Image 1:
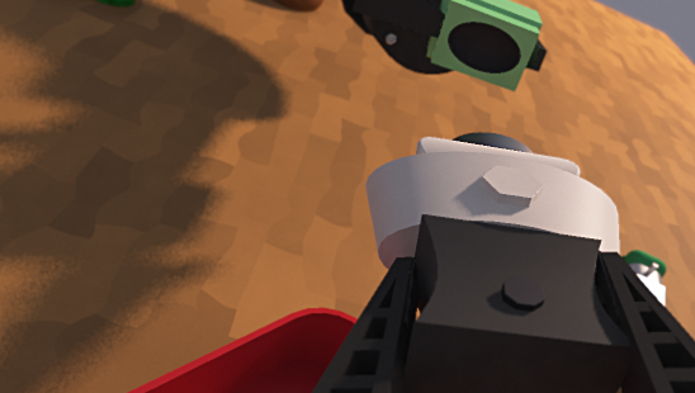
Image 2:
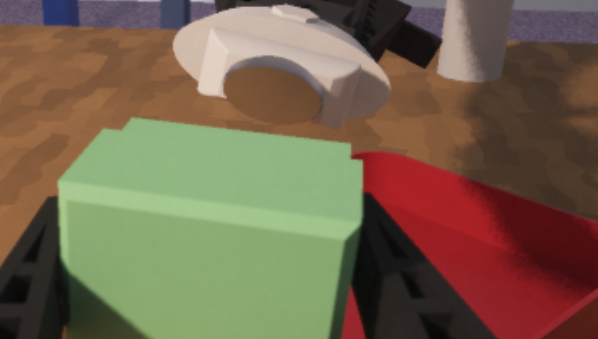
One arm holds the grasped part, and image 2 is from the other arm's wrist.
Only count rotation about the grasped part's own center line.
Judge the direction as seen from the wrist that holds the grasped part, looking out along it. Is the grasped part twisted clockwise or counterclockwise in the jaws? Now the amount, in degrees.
clockwise, 13 deg
